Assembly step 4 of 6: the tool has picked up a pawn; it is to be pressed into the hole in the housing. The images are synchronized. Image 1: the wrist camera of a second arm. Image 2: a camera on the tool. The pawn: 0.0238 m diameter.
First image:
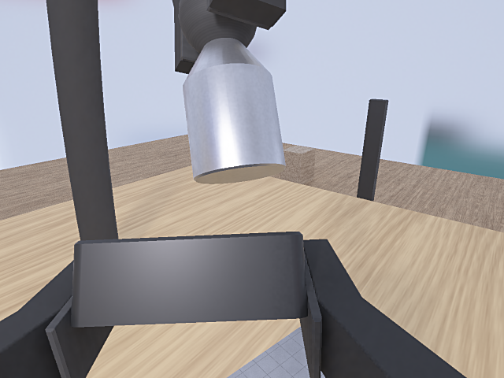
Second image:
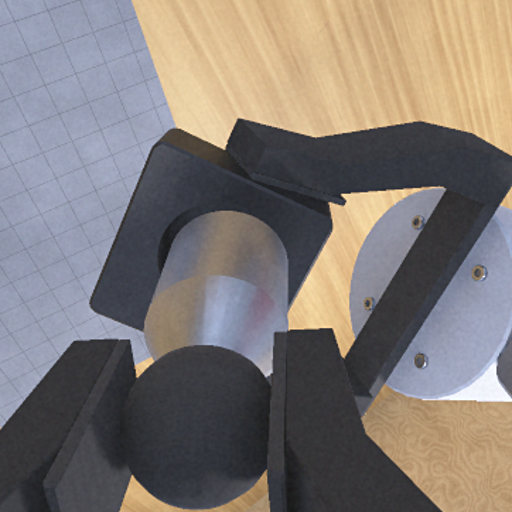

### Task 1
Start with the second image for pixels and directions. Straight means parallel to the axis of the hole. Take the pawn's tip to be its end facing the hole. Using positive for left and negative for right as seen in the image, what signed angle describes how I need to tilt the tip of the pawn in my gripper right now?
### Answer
-2.0°
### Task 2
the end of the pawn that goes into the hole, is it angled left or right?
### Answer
left
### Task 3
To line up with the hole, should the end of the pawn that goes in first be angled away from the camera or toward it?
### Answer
away
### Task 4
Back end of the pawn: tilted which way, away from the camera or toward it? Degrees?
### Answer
Away from the camera, 6.0°
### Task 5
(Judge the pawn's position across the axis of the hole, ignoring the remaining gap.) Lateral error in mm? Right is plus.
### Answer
1.7 mm
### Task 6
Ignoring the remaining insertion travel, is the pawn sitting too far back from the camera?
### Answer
No.
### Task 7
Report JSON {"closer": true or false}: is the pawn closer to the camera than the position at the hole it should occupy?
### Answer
{"closer": true}
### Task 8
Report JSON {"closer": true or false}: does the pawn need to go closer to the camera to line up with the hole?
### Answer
{"closer": false}
